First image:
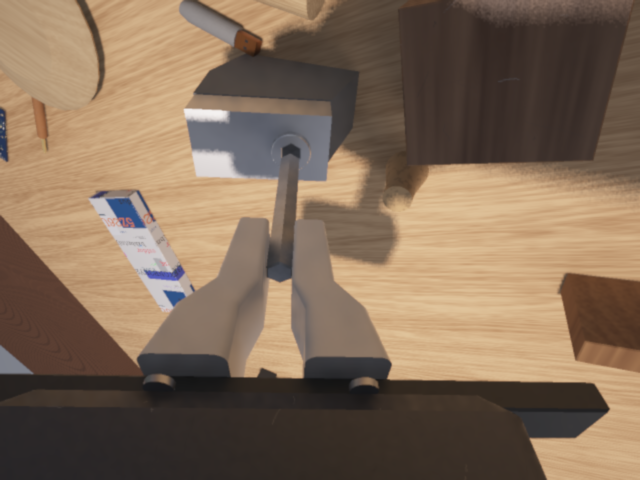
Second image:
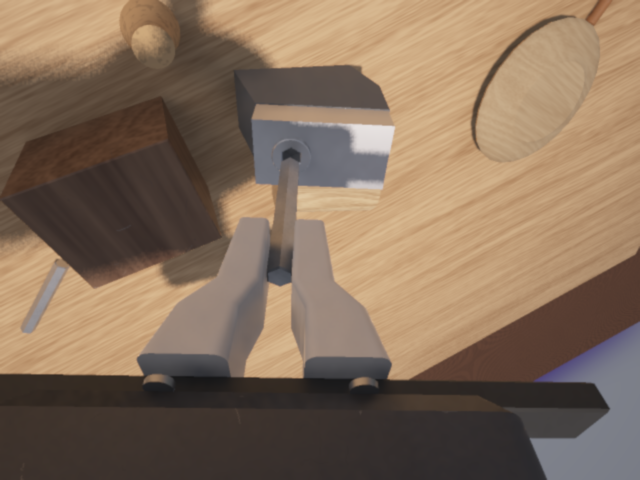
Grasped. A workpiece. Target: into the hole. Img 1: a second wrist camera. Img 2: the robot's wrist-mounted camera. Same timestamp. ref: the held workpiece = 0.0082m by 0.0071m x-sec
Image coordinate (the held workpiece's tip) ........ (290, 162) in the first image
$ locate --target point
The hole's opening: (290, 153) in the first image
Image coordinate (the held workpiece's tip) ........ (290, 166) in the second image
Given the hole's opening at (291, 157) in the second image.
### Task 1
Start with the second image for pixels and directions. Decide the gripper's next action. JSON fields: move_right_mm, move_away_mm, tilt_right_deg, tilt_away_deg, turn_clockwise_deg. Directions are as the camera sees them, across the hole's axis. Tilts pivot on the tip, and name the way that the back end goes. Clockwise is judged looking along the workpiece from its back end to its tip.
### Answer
{"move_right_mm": 0.1, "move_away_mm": 0.1, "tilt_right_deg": 0, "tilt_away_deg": 0, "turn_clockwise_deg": 0}
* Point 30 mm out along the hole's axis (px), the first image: (287, 194)
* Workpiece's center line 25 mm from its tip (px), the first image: (286, 197)
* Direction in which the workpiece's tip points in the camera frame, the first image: [-0.02, -0.65, 0.76]
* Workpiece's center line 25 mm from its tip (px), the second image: (286, 201)
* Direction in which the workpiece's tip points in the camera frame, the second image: [-0.02, -0.65, 0.76]
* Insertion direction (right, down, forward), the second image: [-0.02, -0.65, 0.76]
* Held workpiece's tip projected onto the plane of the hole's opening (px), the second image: (291, 157)
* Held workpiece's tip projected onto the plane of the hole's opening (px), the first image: (291, 153)

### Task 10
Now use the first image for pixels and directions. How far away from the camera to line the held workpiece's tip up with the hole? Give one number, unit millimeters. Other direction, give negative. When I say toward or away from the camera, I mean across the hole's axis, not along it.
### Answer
0
